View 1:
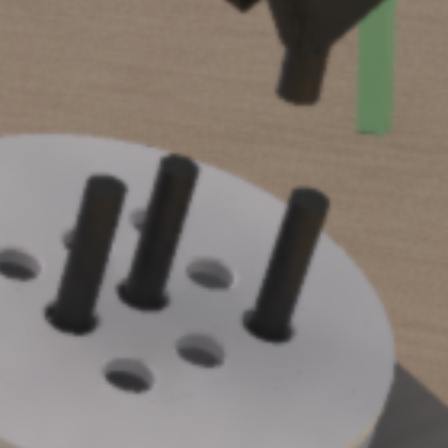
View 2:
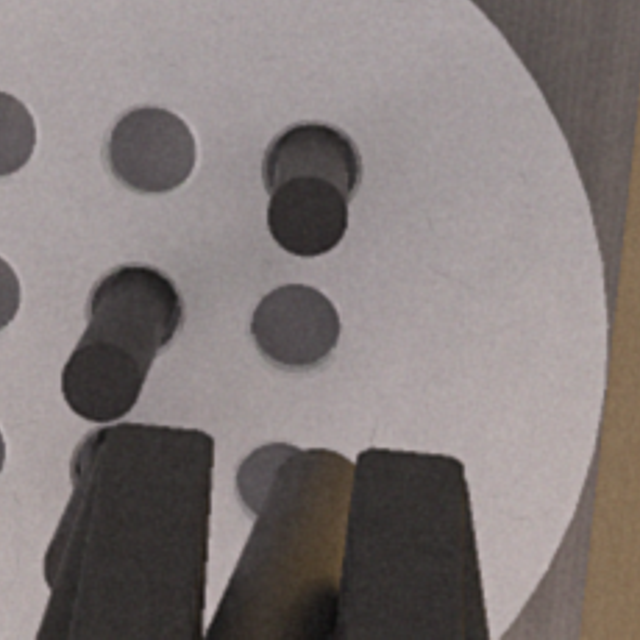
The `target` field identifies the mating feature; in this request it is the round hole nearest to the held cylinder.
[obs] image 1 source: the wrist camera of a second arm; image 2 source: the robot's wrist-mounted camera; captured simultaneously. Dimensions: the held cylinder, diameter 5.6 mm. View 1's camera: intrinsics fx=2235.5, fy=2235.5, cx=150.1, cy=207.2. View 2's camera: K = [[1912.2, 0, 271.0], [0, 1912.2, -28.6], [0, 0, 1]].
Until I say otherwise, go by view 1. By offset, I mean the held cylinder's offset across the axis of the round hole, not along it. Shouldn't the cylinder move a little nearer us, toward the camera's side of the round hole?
No
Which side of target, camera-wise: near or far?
Near.
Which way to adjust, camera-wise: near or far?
Far.
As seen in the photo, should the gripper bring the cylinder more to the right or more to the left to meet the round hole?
It should bring it more to the left.
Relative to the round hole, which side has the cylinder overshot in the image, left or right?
Right
